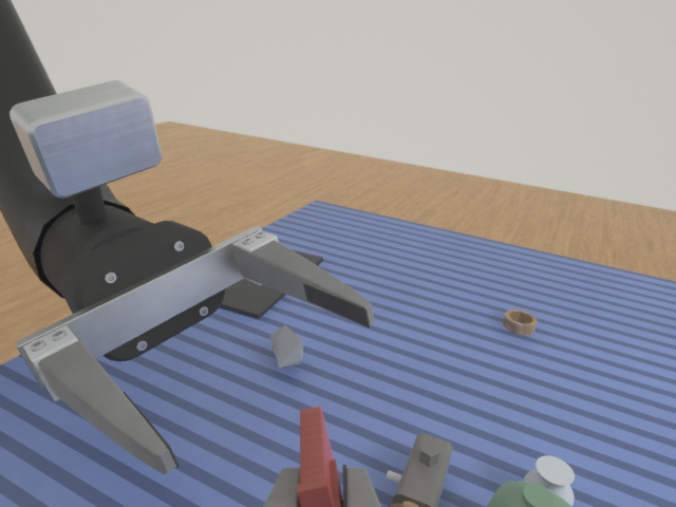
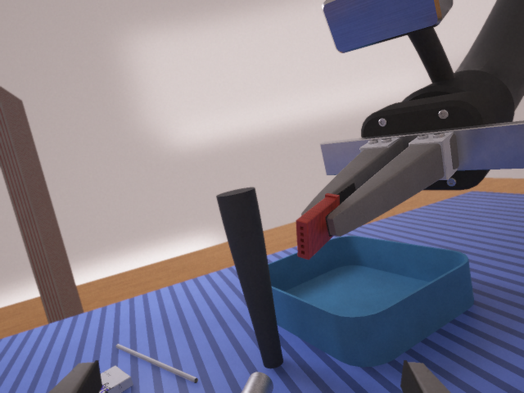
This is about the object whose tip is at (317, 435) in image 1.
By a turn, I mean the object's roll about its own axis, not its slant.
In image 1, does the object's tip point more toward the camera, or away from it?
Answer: away

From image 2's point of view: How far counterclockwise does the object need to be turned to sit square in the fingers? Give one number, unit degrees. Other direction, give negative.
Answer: 11

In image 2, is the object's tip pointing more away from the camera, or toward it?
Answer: toward
